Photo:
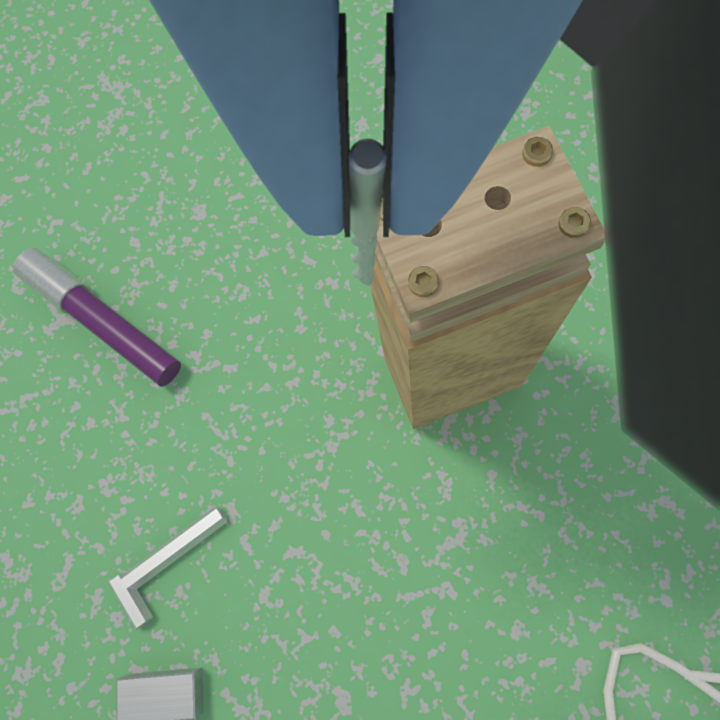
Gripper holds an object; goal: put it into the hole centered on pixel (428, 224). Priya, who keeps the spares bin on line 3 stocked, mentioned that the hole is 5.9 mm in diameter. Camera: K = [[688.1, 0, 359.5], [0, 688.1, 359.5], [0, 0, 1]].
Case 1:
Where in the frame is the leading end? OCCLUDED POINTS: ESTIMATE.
(362, 277)
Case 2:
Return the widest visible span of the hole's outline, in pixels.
27 px
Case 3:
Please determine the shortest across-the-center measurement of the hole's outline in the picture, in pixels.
24 px
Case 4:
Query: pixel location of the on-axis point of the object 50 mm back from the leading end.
(366, 193)
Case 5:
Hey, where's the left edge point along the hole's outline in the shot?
(415, 226)
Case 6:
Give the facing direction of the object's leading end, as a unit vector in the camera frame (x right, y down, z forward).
[-0.01, 0.12, 0.99]
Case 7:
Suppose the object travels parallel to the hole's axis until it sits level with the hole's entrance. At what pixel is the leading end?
(364, 284)
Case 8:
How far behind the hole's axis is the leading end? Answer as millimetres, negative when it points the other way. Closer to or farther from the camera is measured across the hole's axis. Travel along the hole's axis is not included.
-12.9
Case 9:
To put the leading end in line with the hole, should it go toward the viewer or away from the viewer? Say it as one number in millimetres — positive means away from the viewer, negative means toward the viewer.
12.9
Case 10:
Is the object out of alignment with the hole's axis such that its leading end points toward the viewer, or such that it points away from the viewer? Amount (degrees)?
away, 8 degrees
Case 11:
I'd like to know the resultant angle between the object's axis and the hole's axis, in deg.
10 degrees
